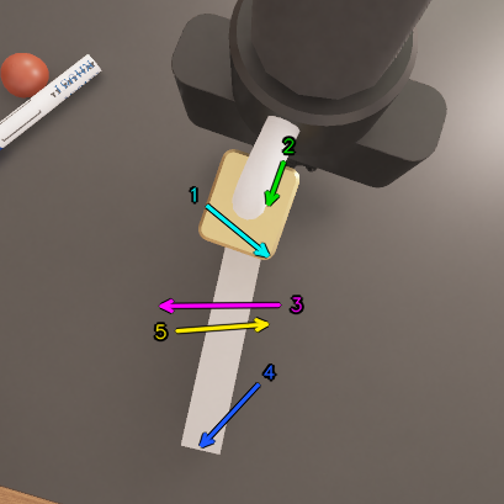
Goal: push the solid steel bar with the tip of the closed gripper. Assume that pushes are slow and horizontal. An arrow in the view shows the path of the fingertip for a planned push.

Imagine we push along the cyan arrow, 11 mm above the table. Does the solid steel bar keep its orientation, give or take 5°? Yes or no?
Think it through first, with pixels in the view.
The push goes from (207, 206) to (266, 254).
In the view, it goes mostly right.
The center of mass is at (231, 308).
The push's line passes above the center of mass.
Pushing right, above the center of mass, turns it clockwise.
Answer: No
